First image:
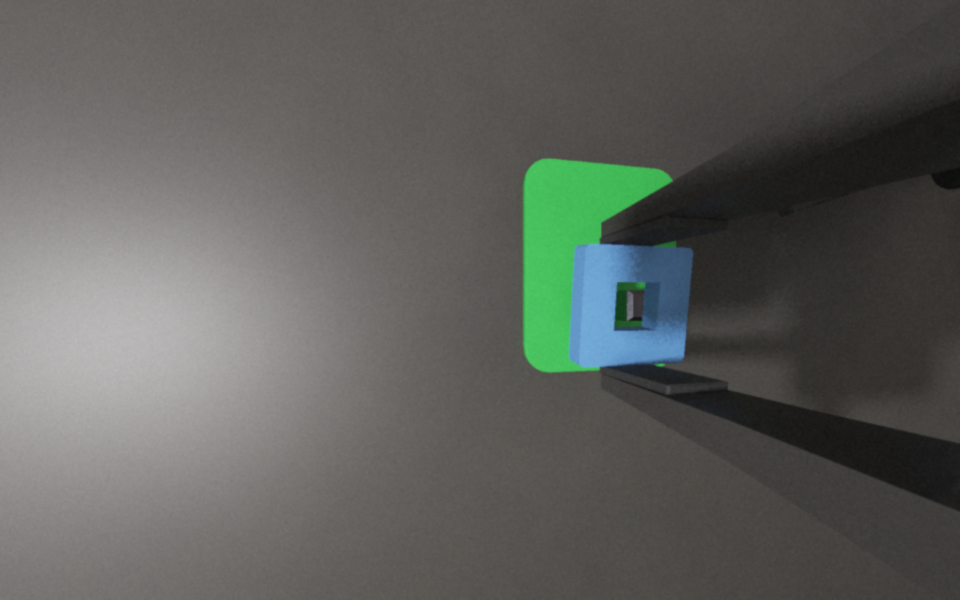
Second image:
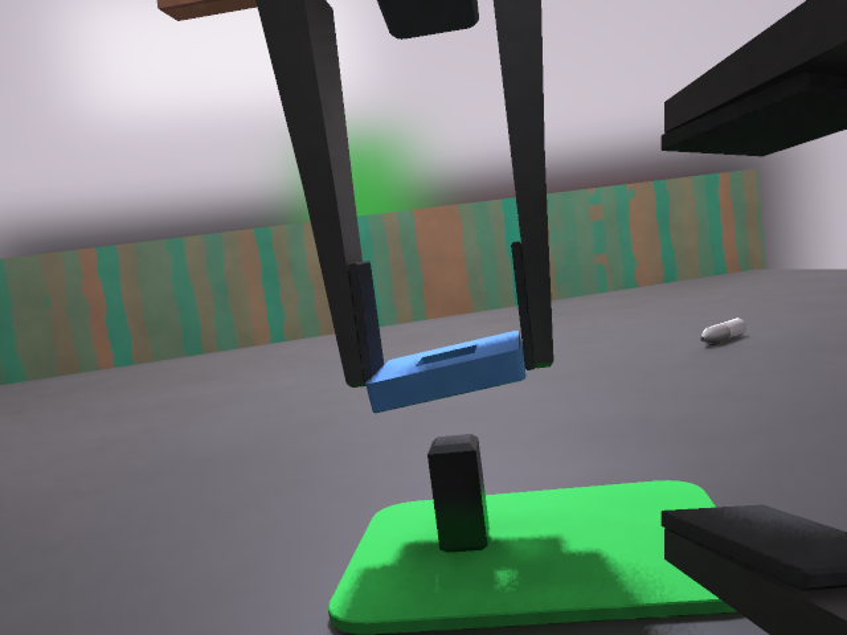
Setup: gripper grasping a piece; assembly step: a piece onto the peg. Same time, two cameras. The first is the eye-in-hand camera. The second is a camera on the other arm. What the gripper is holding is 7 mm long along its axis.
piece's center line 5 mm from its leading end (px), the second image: [449, 363]
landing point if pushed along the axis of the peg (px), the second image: [459, 424]
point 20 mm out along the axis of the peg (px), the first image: [684, 305]
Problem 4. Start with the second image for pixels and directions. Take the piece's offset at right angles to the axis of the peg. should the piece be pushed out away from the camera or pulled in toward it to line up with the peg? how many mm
pulled in toward the camera, 15.0 mm
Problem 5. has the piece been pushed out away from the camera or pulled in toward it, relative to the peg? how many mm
pushed out away from the camera, 15.0 mm
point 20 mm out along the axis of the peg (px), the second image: [442, 356]
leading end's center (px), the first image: [623, 304]
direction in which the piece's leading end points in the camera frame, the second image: [0.24, 0.97, 0.09]
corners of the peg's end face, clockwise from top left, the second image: [437, 437], [471, 433], [468, 442], [433, 446]
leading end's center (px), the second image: [454, 382]
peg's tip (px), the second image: [452, 439]
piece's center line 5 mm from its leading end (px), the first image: [632, 305]
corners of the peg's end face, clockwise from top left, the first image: [633, 294], [653, 294], [653, 316], [633, 316]
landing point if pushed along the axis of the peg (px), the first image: [605, 304]
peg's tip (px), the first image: [643, 305]
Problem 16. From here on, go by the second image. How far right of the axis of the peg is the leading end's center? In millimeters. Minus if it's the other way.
2.1
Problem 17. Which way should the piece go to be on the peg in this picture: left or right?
left
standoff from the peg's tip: 10.7 mm
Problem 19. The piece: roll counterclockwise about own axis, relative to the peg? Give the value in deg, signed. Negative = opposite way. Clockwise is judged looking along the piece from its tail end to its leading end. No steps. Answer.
0
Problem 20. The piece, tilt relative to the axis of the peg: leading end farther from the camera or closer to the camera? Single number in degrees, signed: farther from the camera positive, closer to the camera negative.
-1
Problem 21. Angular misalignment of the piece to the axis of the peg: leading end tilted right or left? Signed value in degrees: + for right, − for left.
7
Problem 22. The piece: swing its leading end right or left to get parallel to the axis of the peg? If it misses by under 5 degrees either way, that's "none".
left
